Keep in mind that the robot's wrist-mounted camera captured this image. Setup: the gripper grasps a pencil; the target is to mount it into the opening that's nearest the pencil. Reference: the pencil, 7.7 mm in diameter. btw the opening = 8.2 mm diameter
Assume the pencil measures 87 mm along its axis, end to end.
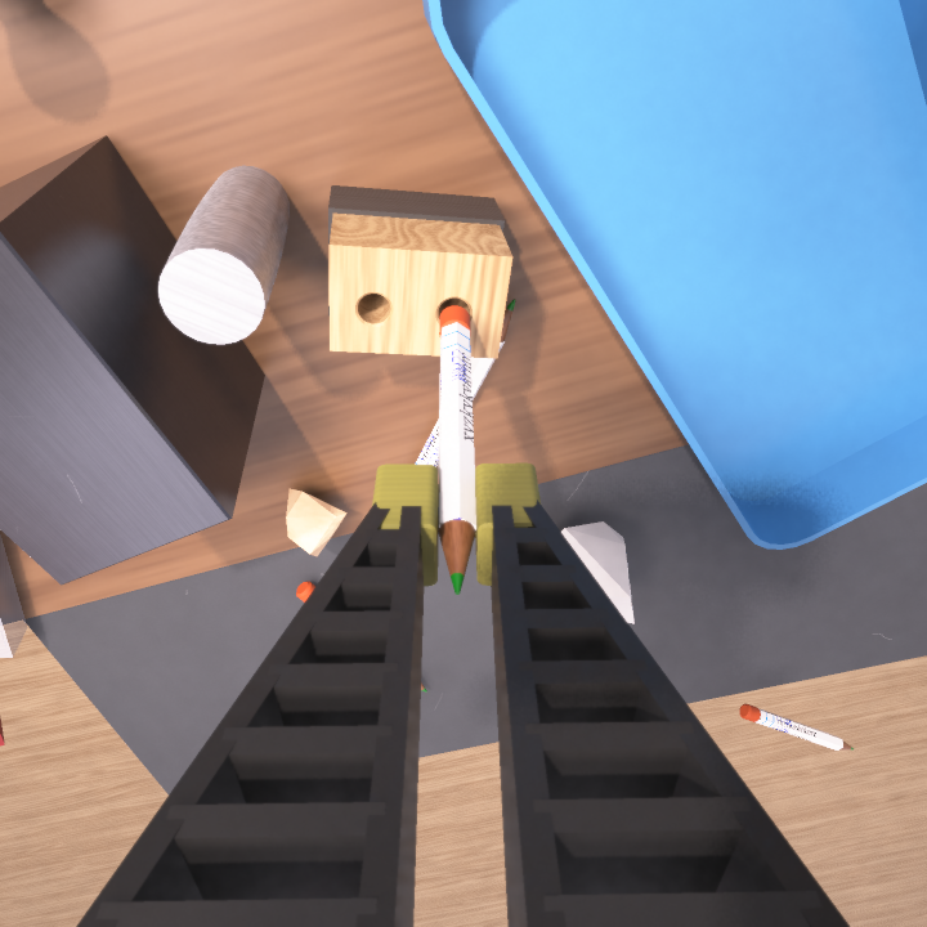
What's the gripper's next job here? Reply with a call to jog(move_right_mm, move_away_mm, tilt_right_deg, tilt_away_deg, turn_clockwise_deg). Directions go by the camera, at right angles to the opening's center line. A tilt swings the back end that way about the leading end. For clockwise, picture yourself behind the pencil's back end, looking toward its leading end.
jog(0.0, 0.0, 6, -4, 0)
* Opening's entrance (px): (454, 314)
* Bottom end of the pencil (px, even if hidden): (454, 317)
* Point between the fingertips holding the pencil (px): (456, 493)
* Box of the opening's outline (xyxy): [438, 299, 470, 328]
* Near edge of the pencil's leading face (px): (452, 307)
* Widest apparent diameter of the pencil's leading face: 22 px
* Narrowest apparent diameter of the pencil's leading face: 20 px
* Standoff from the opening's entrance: 1.8 mm
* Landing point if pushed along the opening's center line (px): (454, 314)
